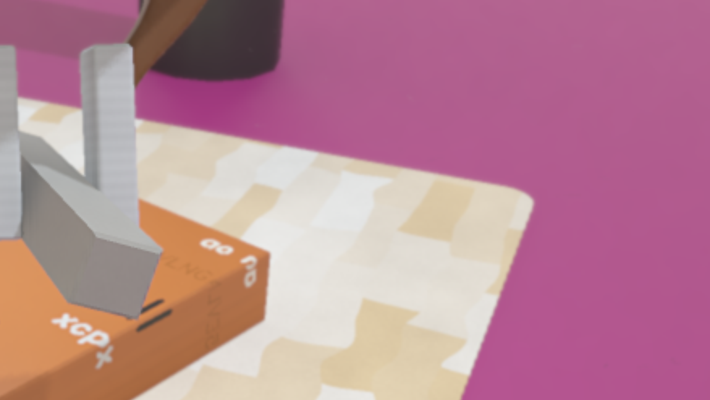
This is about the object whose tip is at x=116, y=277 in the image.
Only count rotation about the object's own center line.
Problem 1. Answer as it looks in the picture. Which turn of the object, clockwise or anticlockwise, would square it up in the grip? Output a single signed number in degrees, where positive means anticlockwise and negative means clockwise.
+17

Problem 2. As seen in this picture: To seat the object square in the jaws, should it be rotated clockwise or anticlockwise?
Anticlockwise

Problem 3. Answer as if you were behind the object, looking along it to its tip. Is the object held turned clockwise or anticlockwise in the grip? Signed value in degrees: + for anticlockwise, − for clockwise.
+17

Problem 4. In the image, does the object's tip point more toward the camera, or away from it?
Toward

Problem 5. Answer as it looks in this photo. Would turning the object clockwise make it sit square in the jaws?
No
